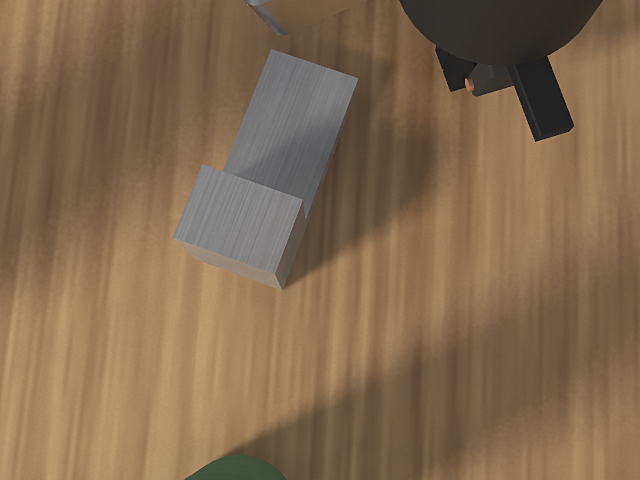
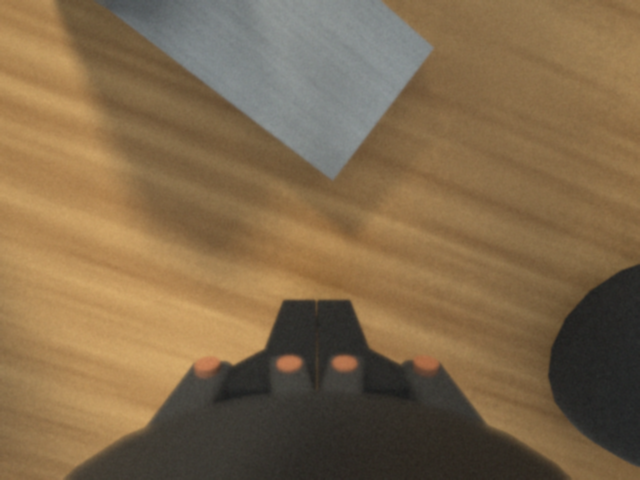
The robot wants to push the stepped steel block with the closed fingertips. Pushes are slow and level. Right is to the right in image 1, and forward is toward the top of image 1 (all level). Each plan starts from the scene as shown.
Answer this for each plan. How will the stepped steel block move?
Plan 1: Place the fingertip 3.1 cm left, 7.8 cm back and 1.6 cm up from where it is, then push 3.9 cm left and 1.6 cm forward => It slides, and turns clockwise by about 20° (seen from above).
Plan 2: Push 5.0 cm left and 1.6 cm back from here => It slides, and turns counterclockwise by about 15° (seen from above).
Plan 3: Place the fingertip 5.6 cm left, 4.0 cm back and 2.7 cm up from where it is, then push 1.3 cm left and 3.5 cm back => It slides, and turns clockwise by about 40° (seen from above).
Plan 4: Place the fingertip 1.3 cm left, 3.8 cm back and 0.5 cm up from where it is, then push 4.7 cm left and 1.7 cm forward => It slides, and turns counterclockwise by about 25° (seen from above).
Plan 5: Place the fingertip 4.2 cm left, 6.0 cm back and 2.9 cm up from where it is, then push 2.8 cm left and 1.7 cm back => It slides, and turns clockwise by about 30° (seen from above).
